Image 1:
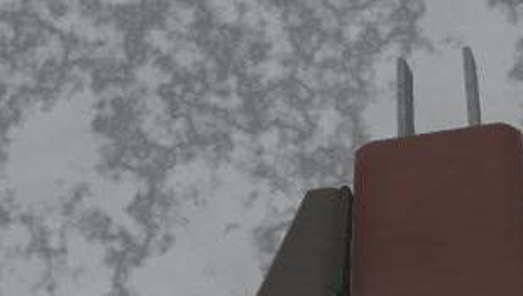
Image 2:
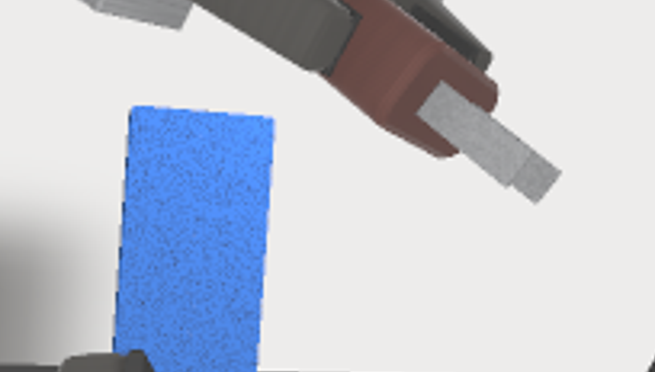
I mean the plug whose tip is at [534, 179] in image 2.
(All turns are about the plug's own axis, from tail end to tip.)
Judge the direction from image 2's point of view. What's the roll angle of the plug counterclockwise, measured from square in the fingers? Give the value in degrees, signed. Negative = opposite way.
-12

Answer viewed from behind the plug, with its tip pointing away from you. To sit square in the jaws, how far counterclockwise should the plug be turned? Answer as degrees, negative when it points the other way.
-12

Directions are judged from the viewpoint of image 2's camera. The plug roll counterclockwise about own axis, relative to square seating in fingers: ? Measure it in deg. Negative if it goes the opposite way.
-12

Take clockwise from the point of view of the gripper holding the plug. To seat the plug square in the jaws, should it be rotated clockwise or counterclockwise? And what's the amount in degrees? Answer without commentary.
12 deg clockwise
